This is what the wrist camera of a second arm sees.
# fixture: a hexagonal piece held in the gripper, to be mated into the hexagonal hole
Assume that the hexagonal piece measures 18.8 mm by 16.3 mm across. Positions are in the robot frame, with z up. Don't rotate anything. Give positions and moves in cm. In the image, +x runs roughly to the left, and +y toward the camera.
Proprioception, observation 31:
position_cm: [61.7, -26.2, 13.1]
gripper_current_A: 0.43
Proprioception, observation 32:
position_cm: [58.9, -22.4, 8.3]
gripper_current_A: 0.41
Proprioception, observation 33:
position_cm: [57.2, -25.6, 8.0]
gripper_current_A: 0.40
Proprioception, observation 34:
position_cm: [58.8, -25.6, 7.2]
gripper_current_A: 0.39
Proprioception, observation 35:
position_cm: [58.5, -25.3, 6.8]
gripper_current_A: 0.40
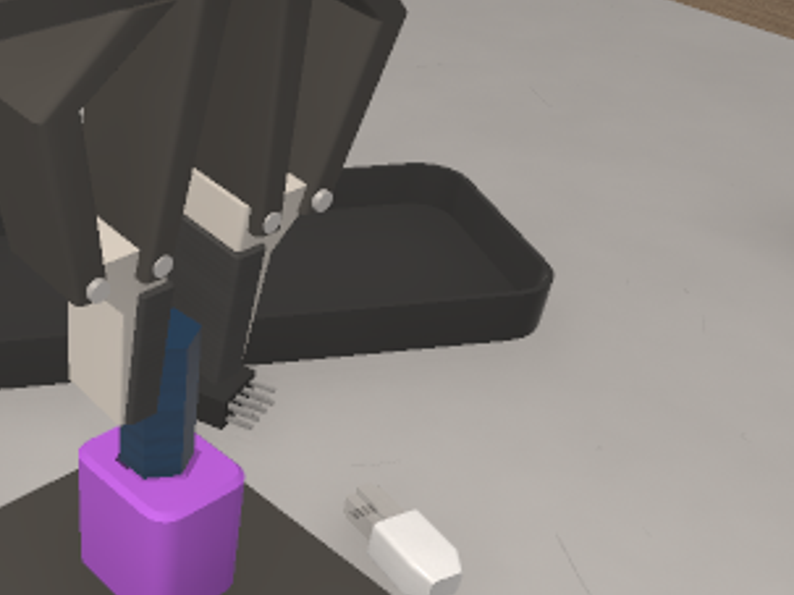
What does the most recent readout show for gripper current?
0.40 A
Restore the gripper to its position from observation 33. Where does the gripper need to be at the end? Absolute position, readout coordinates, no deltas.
[57.2, -25.6, 8.0]
